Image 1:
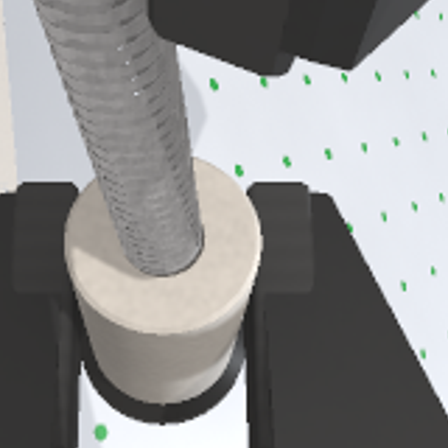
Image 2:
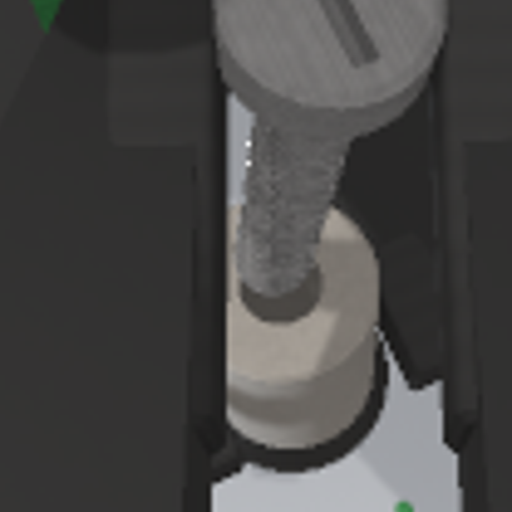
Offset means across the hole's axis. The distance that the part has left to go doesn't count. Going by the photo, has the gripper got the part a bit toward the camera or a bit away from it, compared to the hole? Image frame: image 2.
A bit away from the camera, 1 mm.
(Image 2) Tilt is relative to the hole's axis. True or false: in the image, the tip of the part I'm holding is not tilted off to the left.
False
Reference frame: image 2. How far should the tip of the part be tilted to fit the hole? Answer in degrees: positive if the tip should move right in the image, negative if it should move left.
+6.6°
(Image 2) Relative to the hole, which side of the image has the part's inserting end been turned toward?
Left
